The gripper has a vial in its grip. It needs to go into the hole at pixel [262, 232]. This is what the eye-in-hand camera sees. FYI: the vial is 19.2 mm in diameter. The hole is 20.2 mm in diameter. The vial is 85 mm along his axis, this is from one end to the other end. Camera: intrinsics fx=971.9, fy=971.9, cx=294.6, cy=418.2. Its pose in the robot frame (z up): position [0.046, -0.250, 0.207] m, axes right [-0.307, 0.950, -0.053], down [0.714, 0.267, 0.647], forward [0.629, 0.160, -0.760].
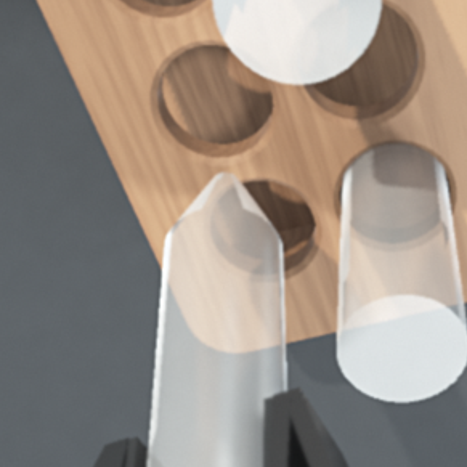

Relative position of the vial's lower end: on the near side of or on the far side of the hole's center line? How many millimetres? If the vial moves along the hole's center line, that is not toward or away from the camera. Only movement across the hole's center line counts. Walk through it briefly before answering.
Tip at [225, 183], hole at [262, 232]
Gap along the axis ≈ 6.9 mm
Pushed straight in, it lands at [229, 165]
Its miss has a component of 58.3 px to the near side
Scale that way ≈ 4.88 px/mm
Offset = 58.3 / 4.88 = 11.9 mm
So: near side, 11.9 mm
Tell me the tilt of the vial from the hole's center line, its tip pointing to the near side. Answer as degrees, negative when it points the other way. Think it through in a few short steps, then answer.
Tip at [225, 183]
50 mm back along its center line: [220, 409]
If it were straight, that would be at [186, 354]
The difference has a component of 52.4 px to the far side
At about 5.57 px/mm, that's 52.4 / 5.57 = 9.4 mm
Its rear end leans asin(9.4 / 50) = 11° that way, so its tip points to the near side
So: 11
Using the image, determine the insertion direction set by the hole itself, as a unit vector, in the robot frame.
[0.00, 0.00, -1.00]
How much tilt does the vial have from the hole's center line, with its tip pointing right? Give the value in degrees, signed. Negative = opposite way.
-7
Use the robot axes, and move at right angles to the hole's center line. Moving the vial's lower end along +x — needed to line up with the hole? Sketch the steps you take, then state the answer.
Move right ≈ 8.1 mm, along [-0.11, 0.99, 0.00]
Move to the far side ≈ 11.9 mm, along [0.99, 0.11, 0.00]
x: 8.1 × -0.11 + 11.9 × 0.99 = 10.9 mm
So: yes
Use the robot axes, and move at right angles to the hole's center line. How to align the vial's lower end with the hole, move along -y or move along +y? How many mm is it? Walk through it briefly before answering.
Move right ≈ 8.1 mm, along [-0.11, 0.99, 0.00]
Move to the far side ≈ 11.9 mm, along [0.99, 0.11, 0.00]
y: 8.1 × 0.99 + 11.9 × 0.11 = 9.3 mm
So: +y, 9.3 mm
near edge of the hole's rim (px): [272, 184]
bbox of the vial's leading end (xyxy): [212, 172, 239, 194]
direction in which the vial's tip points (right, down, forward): [-0.03, -0.79, 0.61]
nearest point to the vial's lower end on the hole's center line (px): [259, 251]
